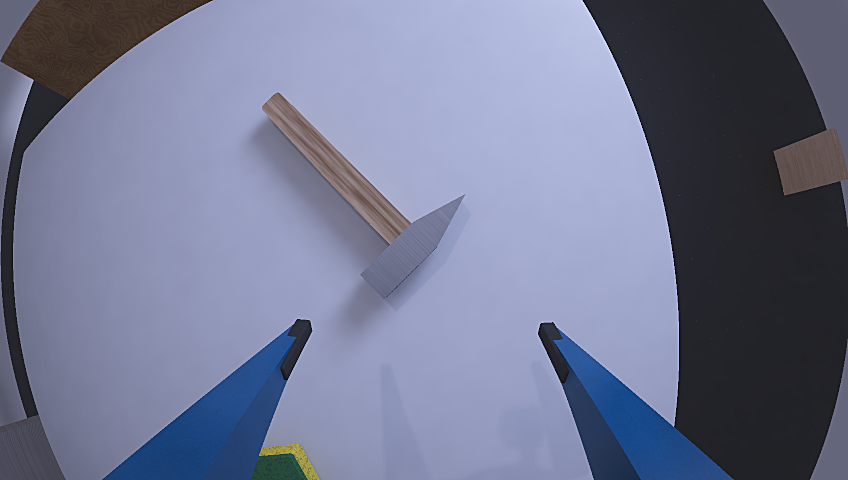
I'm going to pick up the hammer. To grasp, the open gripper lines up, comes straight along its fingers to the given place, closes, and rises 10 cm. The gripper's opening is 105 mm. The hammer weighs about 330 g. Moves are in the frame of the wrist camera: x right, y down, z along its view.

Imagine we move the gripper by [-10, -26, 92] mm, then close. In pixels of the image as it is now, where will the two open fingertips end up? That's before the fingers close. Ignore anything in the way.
[340, 259] and [482, 261]

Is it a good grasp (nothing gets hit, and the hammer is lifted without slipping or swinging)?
Yes

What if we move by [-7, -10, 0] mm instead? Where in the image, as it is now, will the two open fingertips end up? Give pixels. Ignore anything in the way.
[297, 304] and [526, 308]

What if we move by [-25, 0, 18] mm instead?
[281, 313] and [480, 321]
